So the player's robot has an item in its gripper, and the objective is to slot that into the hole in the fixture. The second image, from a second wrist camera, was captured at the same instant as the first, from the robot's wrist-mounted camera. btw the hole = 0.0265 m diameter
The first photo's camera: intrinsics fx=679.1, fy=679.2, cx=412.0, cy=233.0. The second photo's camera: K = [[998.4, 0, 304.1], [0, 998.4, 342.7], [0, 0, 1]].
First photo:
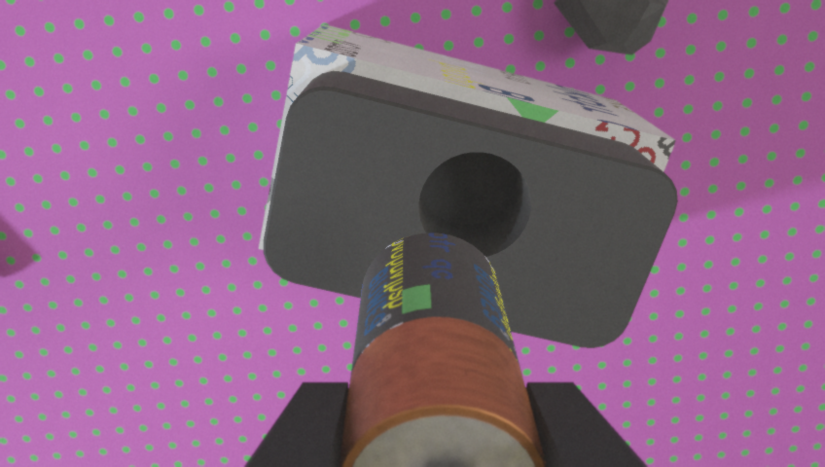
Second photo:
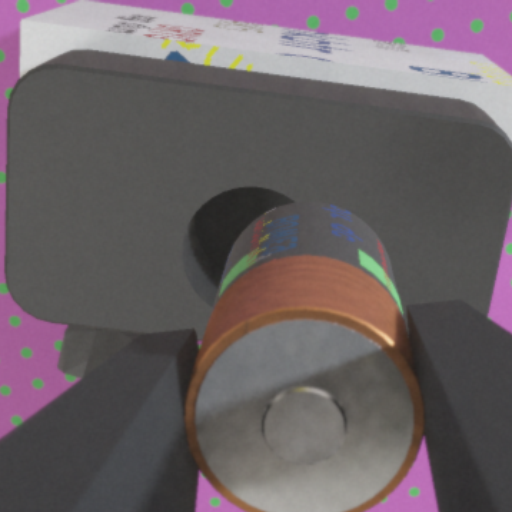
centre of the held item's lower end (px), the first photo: (430, 294)
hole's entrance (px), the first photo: (474, 206)
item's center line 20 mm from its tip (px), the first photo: (434, 354)
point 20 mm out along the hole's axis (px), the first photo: (483, 238)
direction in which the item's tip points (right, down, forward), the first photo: [-0.01, -0.40, 0.92]
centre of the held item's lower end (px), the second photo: (308, 284)
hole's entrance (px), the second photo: (251, 255)
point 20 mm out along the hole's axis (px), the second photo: (245, 290)
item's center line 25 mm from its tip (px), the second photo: (306, 341)
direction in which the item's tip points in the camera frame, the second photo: [0.01, -0.35, 0.94]
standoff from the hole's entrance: 0.035 m
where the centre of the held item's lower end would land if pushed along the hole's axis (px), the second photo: (308, 221)
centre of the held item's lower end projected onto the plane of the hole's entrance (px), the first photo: (426, 227)

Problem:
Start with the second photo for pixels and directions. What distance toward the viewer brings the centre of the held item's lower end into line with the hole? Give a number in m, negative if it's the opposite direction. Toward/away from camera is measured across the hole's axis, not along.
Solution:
-0.007

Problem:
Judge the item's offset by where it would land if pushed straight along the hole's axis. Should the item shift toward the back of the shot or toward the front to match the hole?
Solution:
Toward the back

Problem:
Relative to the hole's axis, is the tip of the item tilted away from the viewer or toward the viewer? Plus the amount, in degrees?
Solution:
2 degrees away

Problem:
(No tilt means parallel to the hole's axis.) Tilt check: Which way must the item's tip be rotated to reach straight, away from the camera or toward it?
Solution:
The tip must be rotated 2° toward the camera.
